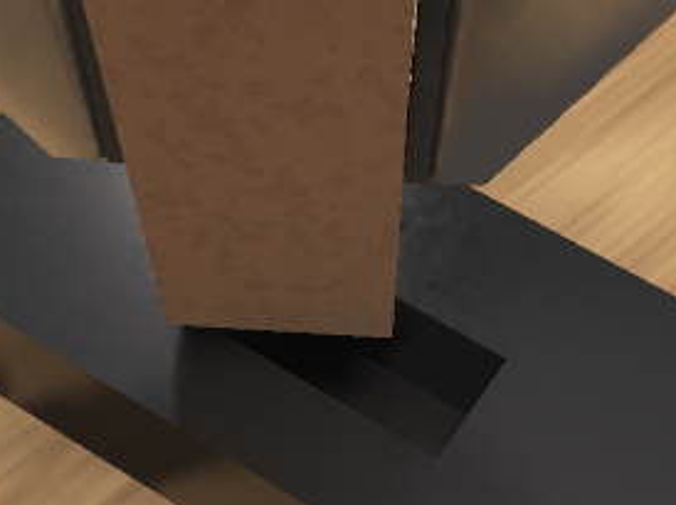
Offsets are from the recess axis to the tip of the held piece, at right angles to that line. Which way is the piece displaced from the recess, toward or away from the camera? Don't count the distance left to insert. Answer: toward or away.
away

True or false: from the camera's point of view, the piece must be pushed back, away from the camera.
False

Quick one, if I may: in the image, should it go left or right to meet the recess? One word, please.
right

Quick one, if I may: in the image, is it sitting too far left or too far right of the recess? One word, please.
left

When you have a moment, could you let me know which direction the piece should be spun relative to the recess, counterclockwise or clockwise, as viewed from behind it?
Clockwise

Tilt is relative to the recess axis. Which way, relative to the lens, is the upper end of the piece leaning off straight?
Toward the lens

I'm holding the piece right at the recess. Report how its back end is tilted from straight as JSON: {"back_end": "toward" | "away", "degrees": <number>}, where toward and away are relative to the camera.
{"back_end": "toward", "degrees": 2}
